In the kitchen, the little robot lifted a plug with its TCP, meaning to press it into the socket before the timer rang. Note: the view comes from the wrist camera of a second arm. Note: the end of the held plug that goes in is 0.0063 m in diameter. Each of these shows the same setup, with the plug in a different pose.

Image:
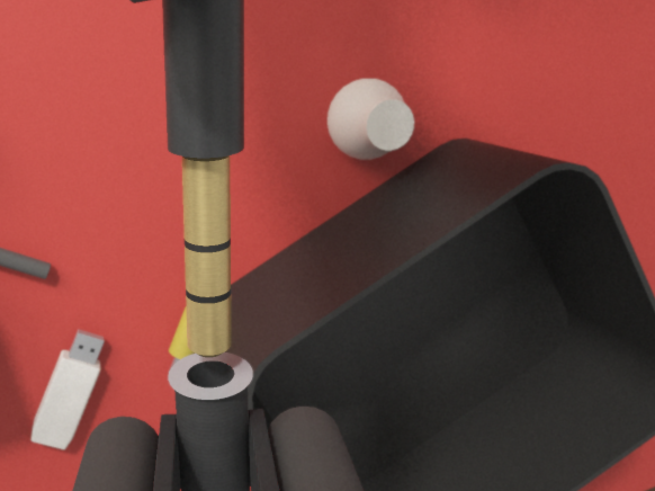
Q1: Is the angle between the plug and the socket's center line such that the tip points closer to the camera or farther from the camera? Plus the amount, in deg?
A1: 1° farther
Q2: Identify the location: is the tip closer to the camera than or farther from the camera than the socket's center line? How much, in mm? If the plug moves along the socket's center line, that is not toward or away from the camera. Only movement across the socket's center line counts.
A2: 0.1 mm farther
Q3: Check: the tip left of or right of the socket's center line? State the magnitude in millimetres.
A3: 0.0 mm
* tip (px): (209, 349)
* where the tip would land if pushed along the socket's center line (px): (210, 373)

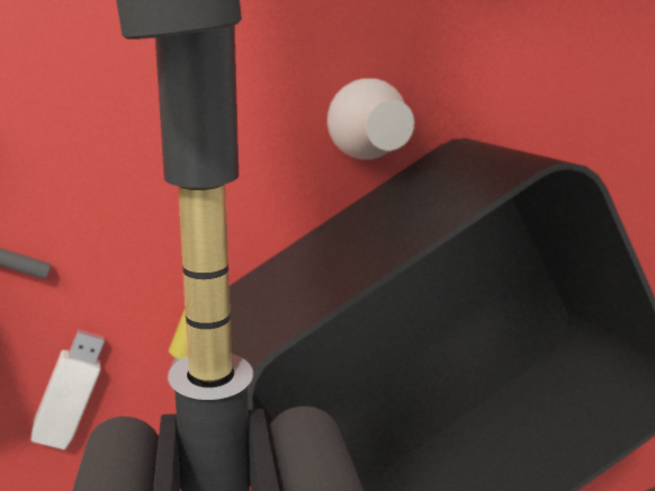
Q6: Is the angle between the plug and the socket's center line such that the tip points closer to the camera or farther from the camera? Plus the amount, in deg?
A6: 0°
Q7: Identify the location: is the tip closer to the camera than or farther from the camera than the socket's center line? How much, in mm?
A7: 0.0 mm
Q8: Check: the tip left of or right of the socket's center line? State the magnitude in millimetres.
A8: 0.0 mm
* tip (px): (210, 373)
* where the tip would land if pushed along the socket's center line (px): (210, 374)

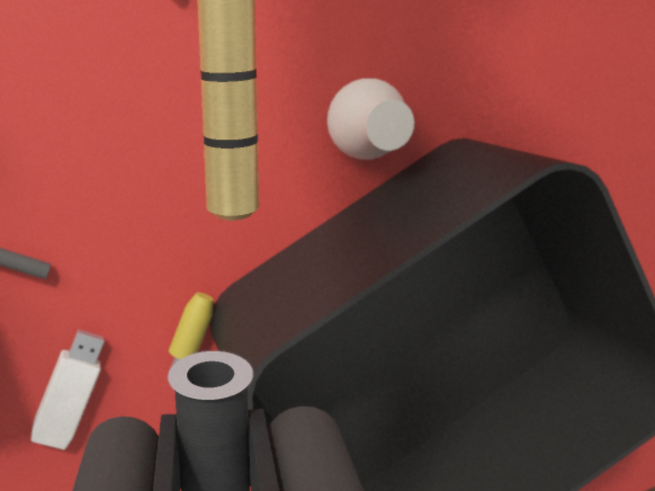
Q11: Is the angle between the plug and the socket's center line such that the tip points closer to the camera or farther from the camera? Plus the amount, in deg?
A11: 0°
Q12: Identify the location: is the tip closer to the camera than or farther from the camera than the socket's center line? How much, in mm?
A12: 8.7 mm closer
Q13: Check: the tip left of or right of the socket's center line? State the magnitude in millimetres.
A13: 3.8 mm right
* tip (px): (233, 214)
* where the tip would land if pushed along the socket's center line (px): (239, 409)

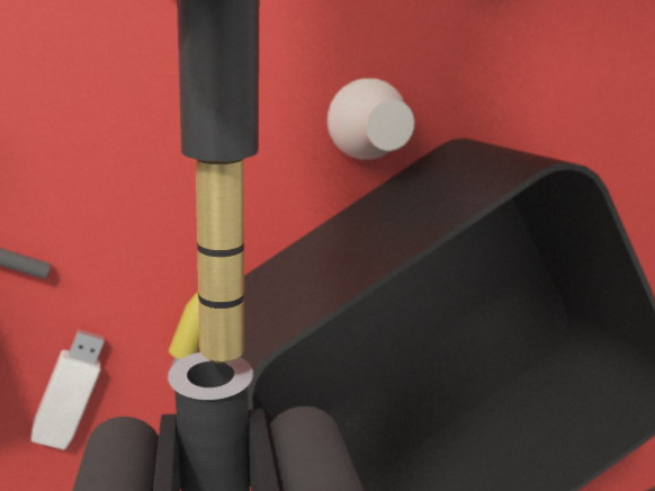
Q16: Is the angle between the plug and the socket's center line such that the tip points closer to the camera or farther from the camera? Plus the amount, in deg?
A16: 0°
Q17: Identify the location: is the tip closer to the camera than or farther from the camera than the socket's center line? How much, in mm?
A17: 1.2 mm closer
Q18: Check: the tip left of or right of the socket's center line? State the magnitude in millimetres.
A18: 1.8 mm right
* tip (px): (221, 354)
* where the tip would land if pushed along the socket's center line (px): (222, 378)

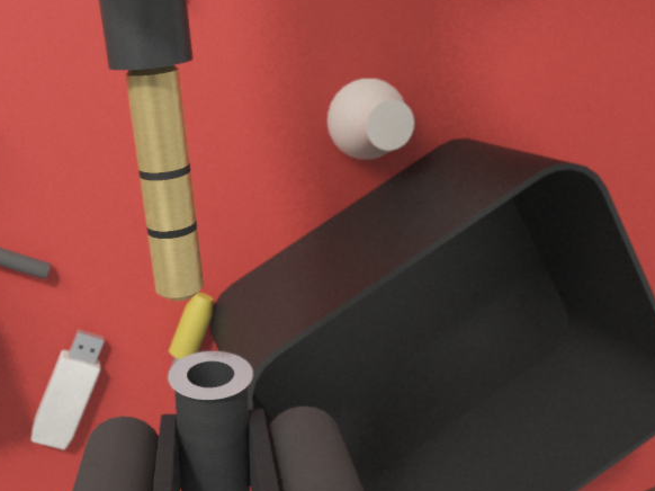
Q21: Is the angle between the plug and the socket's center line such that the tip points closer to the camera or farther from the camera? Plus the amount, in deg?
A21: 0°
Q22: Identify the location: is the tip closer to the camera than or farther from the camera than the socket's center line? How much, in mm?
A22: 5.2 mm closer
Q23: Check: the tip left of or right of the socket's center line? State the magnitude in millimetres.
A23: 3.6 mm left
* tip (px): (180, 293)
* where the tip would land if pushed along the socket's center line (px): (186, 397)

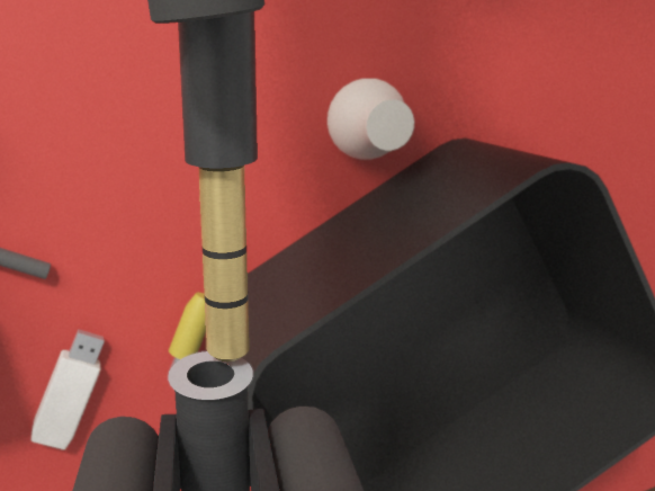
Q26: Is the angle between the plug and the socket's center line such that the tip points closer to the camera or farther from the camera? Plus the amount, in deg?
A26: 1° closer
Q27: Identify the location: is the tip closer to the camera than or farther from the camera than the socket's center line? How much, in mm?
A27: 2.8 mm farther
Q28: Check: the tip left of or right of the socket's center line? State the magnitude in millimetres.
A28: 2.7 mm right
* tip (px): (228, 353)
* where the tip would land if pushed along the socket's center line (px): (228, 362)
